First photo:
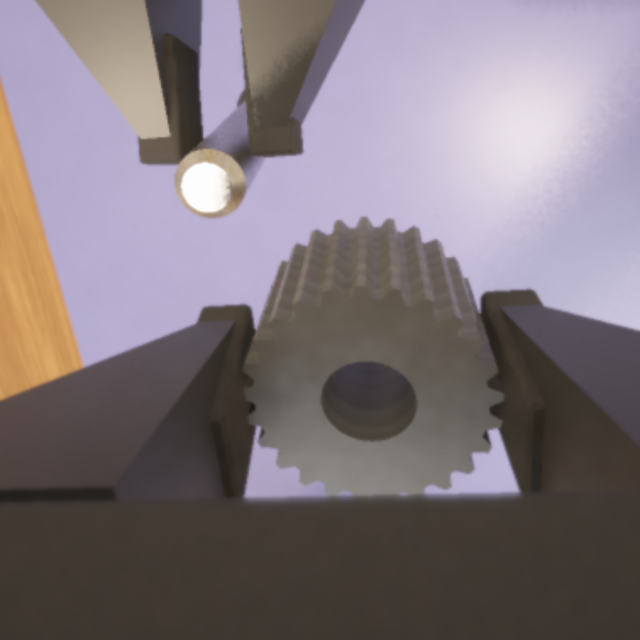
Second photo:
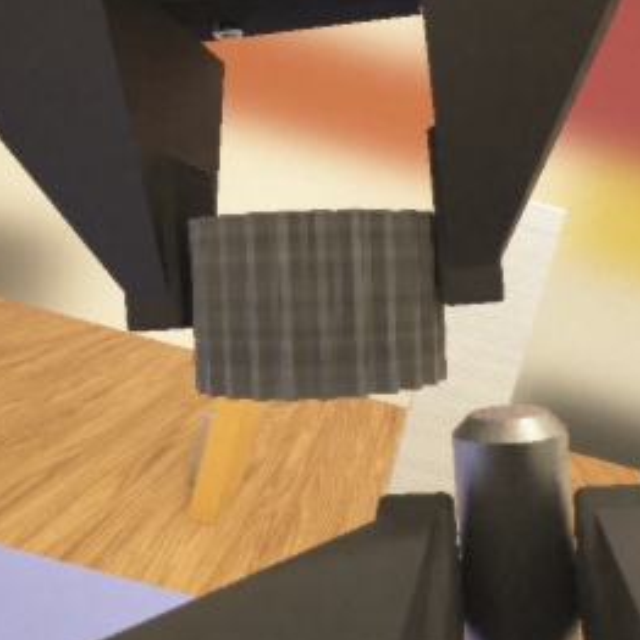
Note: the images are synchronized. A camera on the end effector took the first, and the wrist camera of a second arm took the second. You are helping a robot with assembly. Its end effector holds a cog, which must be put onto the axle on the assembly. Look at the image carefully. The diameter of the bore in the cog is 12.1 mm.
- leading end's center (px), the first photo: (369, 310)
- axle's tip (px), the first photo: (207, 188)
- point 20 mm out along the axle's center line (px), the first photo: (167, 238)
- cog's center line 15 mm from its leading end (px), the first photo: (368, 368)
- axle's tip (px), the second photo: (507, 412)
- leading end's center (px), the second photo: (323, 381)
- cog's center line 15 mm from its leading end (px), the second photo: (319, 269)
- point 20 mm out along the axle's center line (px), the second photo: (494, 218)
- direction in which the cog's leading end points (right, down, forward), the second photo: [0.04, 1.00, 0.03]
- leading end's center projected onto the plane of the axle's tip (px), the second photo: (324, 389)
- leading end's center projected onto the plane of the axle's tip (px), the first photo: (369, 306)
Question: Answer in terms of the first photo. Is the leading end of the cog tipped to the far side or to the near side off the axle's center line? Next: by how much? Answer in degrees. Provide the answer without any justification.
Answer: 1° to the near side
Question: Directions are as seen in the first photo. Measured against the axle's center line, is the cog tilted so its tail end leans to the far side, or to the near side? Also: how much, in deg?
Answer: 1° to the far side
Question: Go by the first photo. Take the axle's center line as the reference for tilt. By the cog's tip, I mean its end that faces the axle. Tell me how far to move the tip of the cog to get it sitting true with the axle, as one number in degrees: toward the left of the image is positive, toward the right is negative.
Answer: 2°
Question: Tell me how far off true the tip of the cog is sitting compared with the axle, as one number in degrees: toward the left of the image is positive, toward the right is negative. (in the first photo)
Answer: -2°
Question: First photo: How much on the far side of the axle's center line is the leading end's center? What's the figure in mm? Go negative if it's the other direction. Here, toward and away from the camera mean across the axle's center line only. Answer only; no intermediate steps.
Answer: 13
